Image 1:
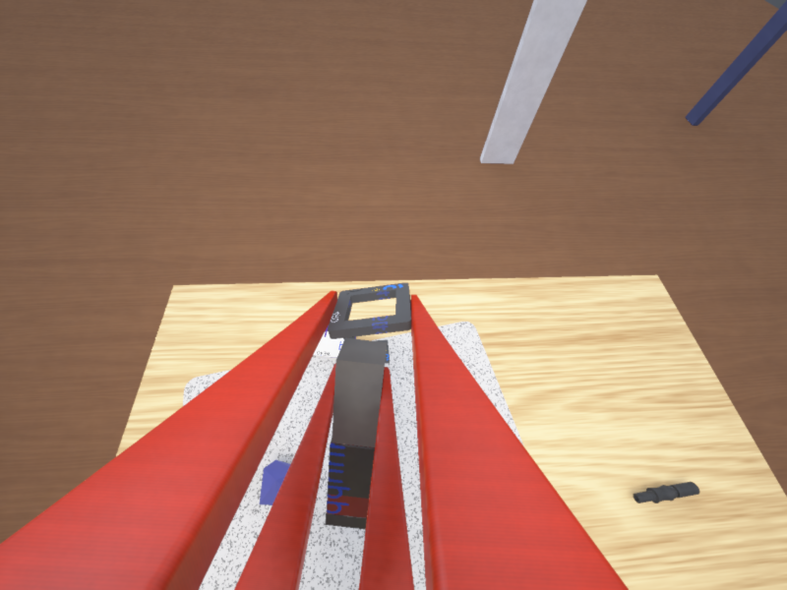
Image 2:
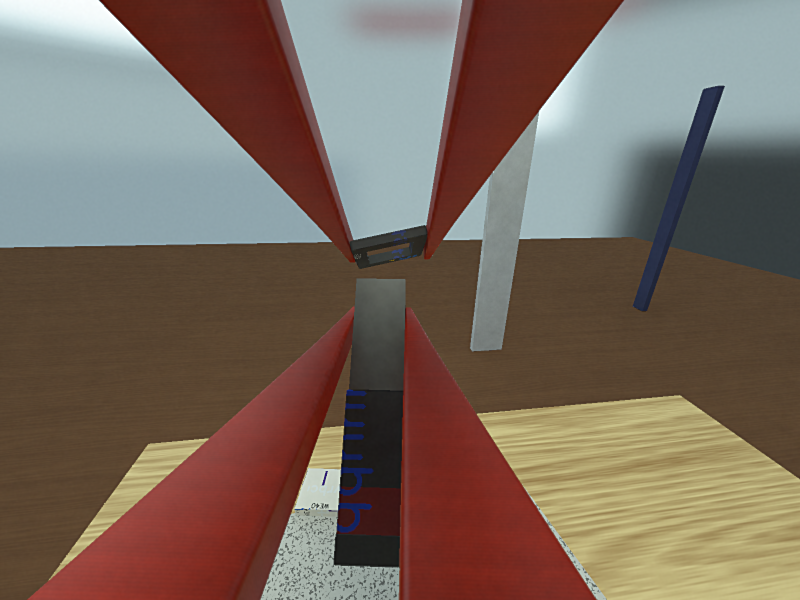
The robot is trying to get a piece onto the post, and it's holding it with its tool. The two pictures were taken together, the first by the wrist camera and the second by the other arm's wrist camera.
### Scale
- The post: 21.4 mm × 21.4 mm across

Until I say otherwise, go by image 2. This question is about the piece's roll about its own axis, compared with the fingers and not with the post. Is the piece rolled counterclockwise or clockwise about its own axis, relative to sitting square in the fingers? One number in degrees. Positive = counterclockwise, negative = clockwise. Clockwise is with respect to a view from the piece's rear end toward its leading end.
1

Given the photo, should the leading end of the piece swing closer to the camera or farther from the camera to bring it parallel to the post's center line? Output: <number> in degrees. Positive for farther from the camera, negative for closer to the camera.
-10

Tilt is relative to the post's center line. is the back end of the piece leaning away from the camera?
no

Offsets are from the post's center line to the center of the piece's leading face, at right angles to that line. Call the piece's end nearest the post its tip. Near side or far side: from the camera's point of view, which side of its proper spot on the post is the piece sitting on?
Far side

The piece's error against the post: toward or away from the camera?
Away

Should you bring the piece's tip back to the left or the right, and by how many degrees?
The left, 15°

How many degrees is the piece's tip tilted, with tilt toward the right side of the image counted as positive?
15°

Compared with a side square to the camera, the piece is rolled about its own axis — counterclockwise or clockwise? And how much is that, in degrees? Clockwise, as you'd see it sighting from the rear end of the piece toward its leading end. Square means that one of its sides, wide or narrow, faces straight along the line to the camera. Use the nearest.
counterclockwise, 4°
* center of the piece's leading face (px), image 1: (373, 312)
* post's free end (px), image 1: (363, 350)
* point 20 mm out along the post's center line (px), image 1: (366, 311)
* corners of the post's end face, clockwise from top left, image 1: (345, 337), (387, 342), (384, 365), (336, 359)
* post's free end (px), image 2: (382, 287)
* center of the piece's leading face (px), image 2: (390, 253)
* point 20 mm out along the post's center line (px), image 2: (384, 248)
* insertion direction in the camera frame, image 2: [-0.02, 0.95, -0.30]
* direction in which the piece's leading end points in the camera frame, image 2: [0.23, 0.97, -0.13]
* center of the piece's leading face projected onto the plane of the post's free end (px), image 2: (389, 289)
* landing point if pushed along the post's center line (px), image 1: (370, 348)

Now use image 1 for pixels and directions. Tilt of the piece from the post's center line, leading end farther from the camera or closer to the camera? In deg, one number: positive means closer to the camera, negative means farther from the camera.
-9

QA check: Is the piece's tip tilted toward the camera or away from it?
The tip is tilted 9° away from the camera.
